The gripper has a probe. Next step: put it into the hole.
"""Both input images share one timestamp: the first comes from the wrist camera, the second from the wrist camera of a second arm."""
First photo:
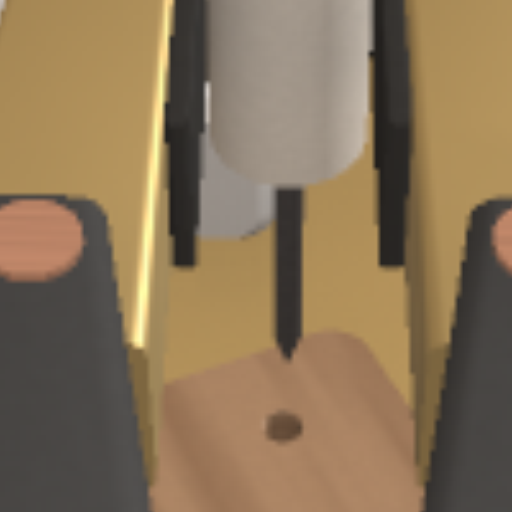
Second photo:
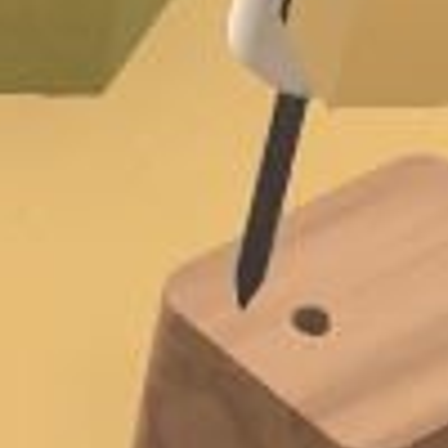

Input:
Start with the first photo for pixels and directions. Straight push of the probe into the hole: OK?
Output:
Not yet. Move the probe 0.49 cm to the near side. Then slide it straight in.
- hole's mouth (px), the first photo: (281, 426)
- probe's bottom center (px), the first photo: (287, 360)
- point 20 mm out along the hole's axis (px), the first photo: (281, 226)
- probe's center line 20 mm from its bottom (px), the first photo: (288, 161)
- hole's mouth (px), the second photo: (312, 320)
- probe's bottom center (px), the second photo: (241, 309)
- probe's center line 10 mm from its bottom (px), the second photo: (269, 194)
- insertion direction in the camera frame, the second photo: [0.00, 0.76, 0.65]
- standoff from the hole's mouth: 0.12 cm
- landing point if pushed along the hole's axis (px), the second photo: (238, 323)
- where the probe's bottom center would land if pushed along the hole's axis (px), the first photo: (287, 372)
